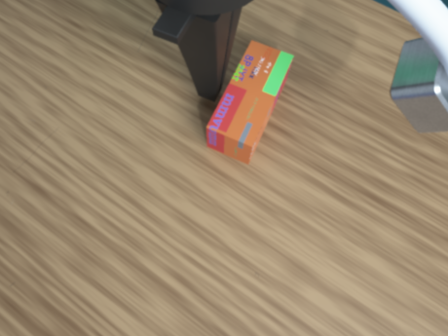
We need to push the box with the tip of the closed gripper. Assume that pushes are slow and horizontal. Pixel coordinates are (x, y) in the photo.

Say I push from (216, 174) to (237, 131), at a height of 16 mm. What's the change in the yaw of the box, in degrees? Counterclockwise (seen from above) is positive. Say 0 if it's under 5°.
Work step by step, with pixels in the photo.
In the photo, it goes mostly up.
The center of mass is at (250, 101).
The push's line passes through the center of mass.
Pushing up, through the center of mass, slides it with almost no turn.
Answer: 0
